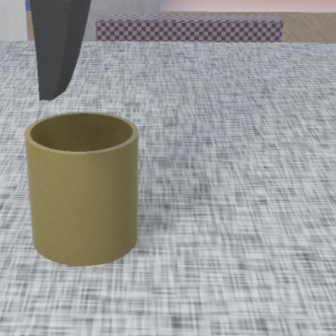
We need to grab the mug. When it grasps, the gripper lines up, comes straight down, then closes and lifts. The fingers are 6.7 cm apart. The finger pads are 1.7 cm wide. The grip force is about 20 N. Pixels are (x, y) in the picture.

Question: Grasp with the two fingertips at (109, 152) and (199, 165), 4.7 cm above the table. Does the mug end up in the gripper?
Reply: No.
